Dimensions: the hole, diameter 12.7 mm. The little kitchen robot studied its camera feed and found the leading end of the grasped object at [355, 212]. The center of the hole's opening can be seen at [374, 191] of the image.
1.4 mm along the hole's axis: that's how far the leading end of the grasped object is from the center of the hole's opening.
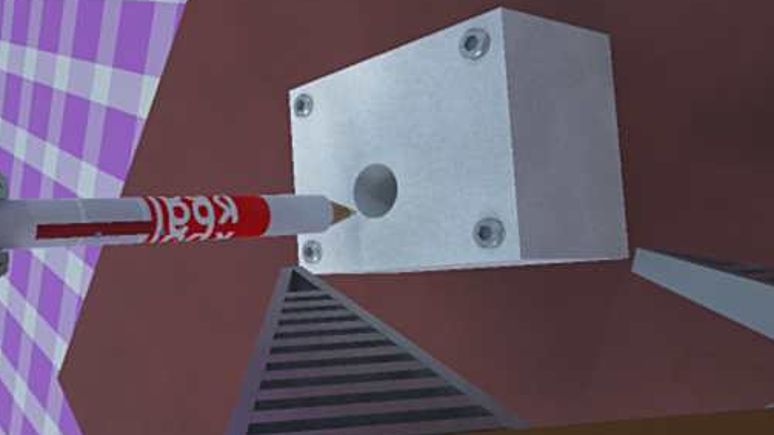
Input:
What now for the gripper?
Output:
Tilt the grasped object's tail end 3° up in the image, pivoting on its leading end. Move the grasped object 5.2 mm up in the image and 4.0 mm towards the camera. Then slide it straight in.

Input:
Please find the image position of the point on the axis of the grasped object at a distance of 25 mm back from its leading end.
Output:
[273, 215]

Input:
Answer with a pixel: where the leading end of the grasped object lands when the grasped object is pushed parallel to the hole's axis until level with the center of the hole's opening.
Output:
[359, 212]
